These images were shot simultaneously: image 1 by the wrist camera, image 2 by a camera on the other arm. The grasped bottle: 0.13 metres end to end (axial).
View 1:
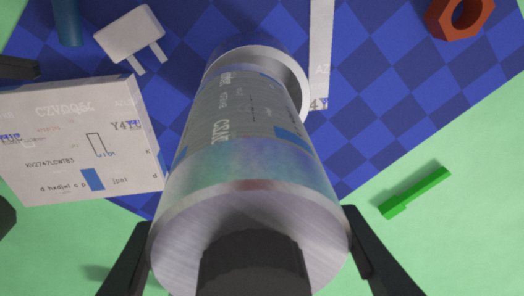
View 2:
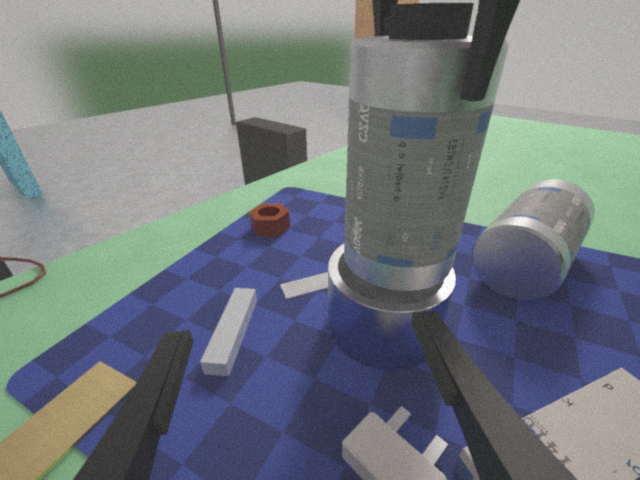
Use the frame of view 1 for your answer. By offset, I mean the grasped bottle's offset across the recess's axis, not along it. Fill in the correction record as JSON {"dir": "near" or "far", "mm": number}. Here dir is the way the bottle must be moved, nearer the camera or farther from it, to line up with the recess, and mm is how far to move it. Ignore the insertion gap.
{"dir": "far", "mm": 3.1}
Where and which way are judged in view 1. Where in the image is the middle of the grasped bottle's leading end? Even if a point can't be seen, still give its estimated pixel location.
(243, 110)
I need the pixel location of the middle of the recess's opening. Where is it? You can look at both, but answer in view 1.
(255, 104)
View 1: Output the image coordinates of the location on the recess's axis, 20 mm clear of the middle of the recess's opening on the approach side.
(257, 115)
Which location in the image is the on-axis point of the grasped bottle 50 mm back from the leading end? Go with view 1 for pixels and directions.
(245, 149)
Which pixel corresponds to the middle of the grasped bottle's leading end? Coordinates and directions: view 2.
(396, 257)
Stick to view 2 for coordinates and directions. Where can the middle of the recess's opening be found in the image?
(390, 267)
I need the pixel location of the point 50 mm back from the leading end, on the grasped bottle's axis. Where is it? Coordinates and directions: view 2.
(406, 183)
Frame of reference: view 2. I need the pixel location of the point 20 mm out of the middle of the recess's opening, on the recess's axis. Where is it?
(393, 242)
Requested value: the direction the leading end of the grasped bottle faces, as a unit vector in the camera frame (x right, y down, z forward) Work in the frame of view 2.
[0.01, 0.84, 0.55]
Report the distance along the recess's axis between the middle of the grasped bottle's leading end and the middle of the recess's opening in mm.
15.0 mm
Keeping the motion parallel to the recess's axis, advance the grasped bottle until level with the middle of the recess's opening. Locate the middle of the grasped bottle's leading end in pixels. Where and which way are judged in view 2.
(393, 276)
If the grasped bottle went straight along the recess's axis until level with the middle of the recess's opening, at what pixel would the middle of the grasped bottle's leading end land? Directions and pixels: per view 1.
(242, 101)
